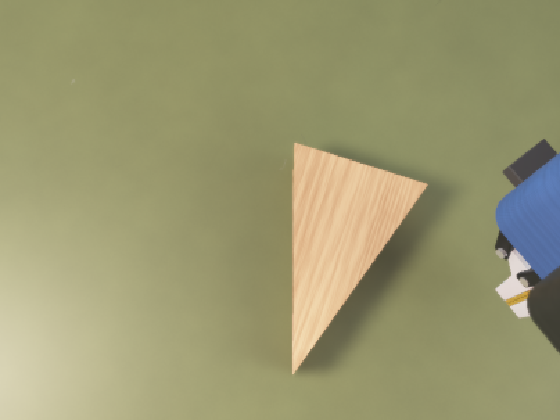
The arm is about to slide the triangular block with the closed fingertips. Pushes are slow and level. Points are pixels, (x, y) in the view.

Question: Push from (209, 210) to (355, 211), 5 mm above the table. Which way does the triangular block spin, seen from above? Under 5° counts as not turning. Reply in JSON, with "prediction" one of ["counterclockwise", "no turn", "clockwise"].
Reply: {"prediction": "clockwise"}
